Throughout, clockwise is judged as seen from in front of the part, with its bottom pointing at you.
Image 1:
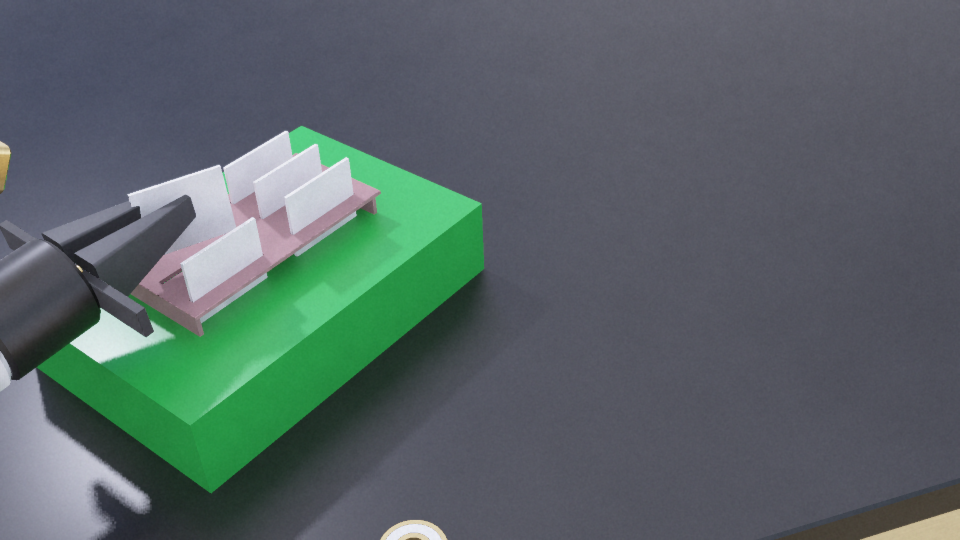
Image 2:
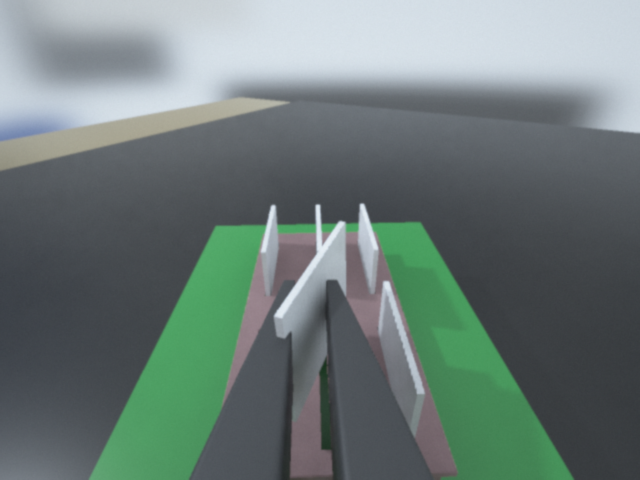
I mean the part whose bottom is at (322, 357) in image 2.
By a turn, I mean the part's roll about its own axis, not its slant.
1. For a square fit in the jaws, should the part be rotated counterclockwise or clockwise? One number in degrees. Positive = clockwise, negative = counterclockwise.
22.3
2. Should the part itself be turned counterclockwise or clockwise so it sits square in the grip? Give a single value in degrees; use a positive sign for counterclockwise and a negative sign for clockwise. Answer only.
-22.3
